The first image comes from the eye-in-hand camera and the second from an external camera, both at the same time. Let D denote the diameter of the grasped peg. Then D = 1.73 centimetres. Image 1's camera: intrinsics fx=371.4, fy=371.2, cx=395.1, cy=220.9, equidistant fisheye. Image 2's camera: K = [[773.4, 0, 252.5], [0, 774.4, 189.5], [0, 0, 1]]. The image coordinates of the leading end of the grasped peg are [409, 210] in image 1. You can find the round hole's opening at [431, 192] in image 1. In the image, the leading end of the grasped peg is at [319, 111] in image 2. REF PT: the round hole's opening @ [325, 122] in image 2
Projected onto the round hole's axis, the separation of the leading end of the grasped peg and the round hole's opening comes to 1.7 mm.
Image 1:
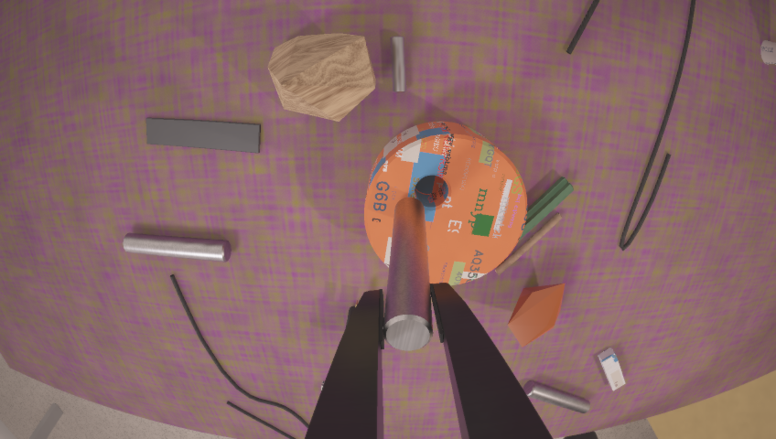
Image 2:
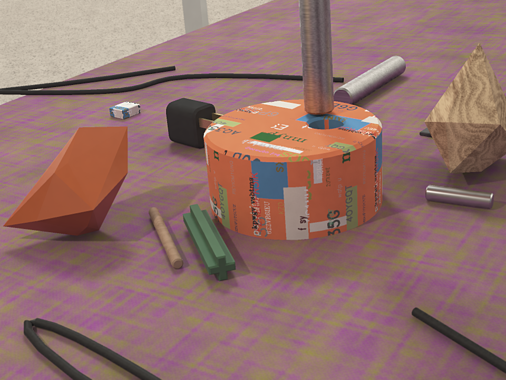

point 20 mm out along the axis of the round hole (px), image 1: [435, 205]
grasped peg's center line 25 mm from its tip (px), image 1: [409, 230]
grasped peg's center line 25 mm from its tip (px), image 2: [317, 68]
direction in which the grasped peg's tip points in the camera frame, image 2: [0.07, 0.93, 0.35]
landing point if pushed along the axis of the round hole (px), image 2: [319, 113]
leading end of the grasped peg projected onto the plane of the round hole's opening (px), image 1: [409, 208]
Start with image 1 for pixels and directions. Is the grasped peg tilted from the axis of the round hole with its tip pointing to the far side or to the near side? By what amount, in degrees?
near side, 1°
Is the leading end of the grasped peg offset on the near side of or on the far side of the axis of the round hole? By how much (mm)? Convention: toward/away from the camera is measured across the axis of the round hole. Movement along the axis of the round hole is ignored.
far side, 7.5 mm
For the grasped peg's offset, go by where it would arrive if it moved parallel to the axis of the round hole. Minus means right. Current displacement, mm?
14.6 mm
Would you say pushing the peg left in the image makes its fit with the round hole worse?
Yes
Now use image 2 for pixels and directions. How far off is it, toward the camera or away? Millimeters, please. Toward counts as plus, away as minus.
-16.0 mm
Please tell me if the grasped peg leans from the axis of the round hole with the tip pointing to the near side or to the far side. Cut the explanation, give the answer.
near side
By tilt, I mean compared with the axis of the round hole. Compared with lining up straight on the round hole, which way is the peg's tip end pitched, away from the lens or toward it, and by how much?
Toward the lens, 3°
